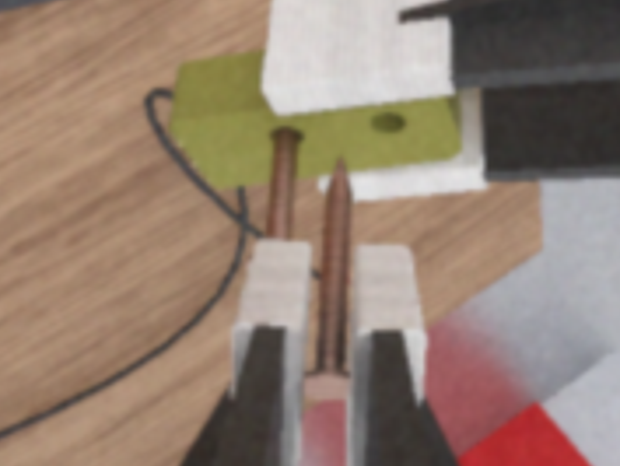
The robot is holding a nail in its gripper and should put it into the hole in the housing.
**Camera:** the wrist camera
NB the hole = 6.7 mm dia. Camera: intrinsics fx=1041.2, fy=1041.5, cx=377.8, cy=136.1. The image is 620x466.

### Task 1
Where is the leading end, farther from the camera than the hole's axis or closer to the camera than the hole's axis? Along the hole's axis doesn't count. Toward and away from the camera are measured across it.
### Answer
closer

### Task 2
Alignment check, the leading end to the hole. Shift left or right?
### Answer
right

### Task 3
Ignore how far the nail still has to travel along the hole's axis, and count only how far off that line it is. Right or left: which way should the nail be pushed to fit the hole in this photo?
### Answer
It should be pushed to the right.
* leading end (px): (341, 157)
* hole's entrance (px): (387, 123)
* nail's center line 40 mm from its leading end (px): (329, 379)
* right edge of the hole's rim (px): (406, 123)
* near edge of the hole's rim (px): (388, 112)
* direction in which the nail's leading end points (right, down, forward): [0.02, -0.83, 0.56]
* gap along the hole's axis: 10.9 mm
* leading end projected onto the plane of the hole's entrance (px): (343, 105)
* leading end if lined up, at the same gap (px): (387, 173)
